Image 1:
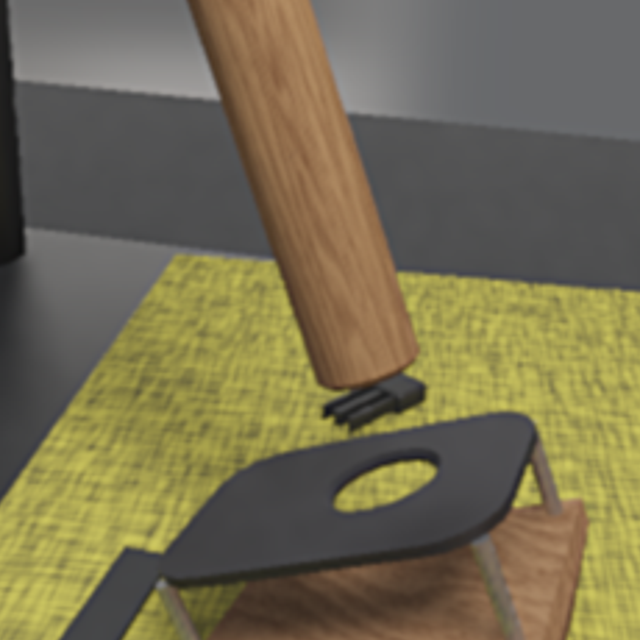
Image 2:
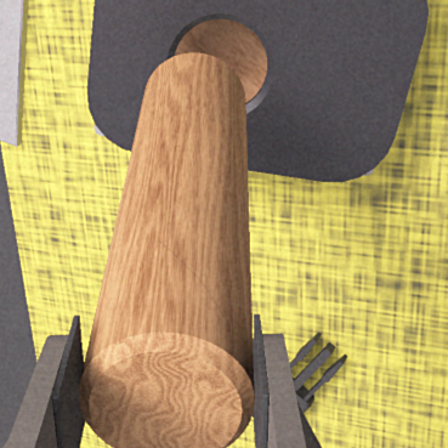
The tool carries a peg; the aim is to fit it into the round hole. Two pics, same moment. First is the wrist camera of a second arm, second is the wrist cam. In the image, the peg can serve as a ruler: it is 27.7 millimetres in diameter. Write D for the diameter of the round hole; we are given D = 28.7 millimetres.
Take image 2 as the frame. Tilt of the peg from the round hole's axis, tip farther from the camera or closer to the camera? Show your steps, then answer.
If it were straight, the peg would be seen about 19° from end-on
It's seen about 23° from end-on
Its back end leans 23 - 19 = 4° farther from the camera, so its tip points closer to the camera
Final answer: closer
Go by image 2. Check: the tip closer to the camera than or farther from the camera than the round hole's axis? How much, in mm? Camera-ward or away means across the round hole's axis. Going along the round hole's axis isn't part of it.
0.0 mm
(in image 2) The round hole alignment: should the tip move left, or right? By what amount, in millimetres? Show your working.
Tip at (195, 99), round hole at (220, 68)
Gap along the axis ≈ 28.7 mm
Pushed straight in, it lands at (197, 67)
Its miss has a component of 23.1 px left
Scale that way ≈ 3.31 px/mm
Offset = 23.1 / 3.31 = 7.0 mm
Final answer: 7.0 mm right
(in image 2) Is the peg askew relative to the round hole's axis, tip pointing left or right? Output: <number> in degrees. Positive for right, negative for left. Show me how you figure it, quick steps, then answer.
Tip at (195, 99)
50 mm back along its center line: (186, 186)
If it were straight, that would be at (189, 174)
The difference has a component of 2.9 px left
At about 4.47 px/mm, that's 2.9 / 4.47 = 0.6 mm
Its back end leans asin(0.6 / 50) = 1° that way, so its tip points right
Final answer: +1
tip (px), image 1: (370, 373)
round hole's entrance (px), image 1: (381, 478)
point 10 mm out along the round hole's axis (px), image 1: (369, 444)
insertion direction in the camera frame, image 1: [0.34, 0.90, 0.27]
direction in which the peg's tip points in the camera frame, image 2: [0.02, -0.58, 0.82]
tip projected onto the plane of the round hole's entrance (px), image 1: (406, 472)
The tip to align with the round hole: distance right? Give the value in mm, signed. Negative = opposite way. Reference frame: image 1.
-6.6
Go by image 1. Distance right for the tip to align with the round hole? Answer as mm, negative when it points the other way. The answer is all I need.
-6.6
